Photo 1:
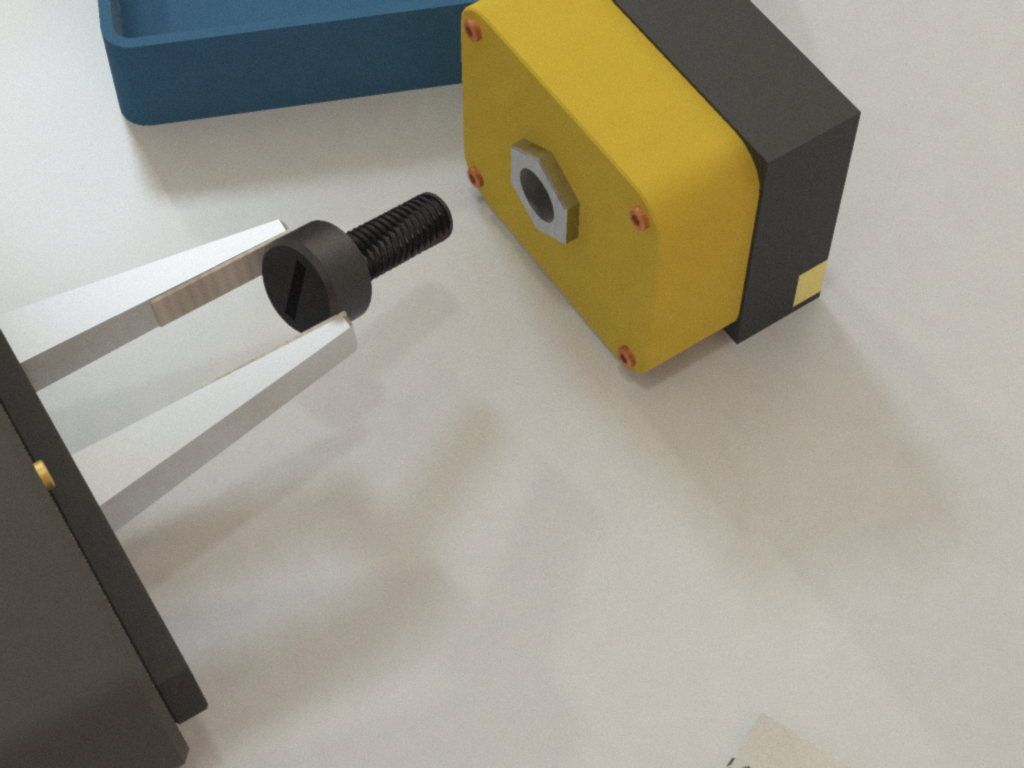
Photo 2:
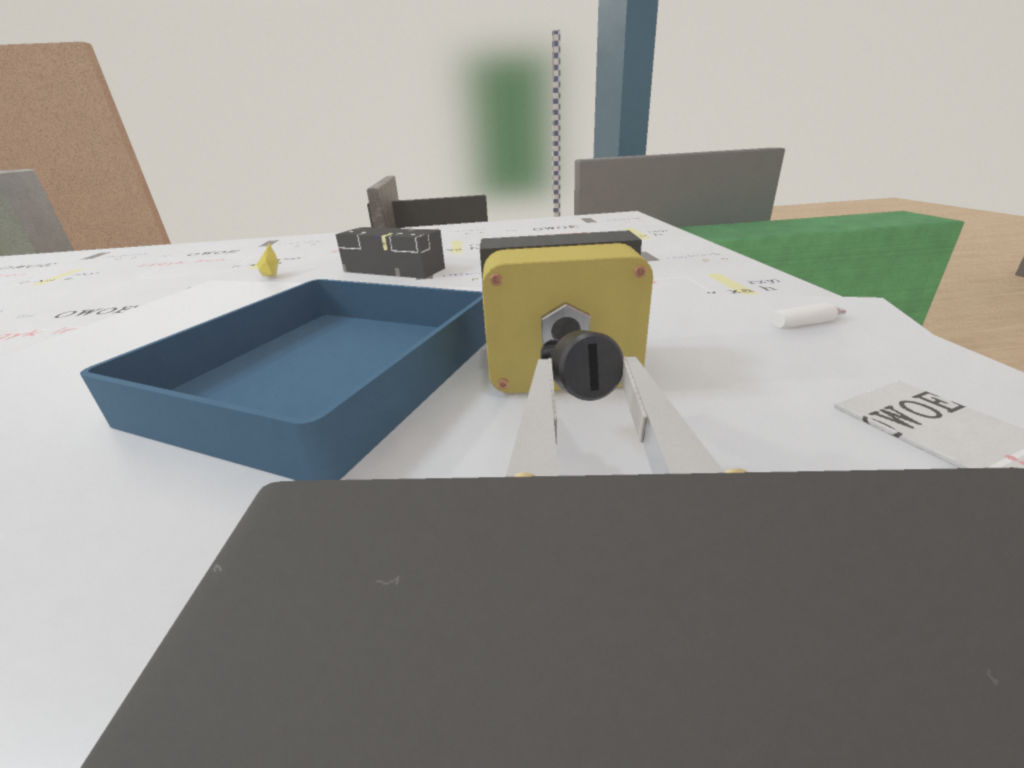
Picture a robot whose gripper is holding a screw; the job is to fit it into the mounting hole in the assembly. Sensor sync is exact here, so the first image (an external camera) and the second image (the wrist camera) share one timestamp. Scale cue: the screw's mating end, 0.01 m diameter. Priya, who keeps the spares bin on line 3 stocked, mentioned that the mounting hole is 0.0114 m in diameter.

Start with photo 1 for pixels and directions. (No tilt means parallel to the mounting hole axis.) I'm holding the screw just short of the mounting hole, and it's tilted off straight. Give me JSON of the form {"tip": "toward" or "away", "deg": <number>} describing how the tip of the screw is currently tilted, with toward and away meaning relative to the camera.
{"tip": "away", "deg": 21}
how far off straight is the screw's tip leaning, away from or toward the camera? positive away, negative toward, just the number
+21°
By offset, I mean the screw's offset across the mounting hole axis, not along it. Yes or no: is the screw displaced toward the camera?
No
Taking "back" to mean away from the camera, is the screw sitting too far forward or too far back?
too far back
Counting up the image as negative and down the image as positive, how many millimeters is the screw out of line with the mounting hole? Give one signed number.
-5.5 mm
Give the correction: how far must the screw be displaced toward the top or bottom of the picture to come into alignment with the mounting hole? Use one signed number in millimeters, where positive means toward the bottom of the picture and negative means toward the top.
+5.5 mm
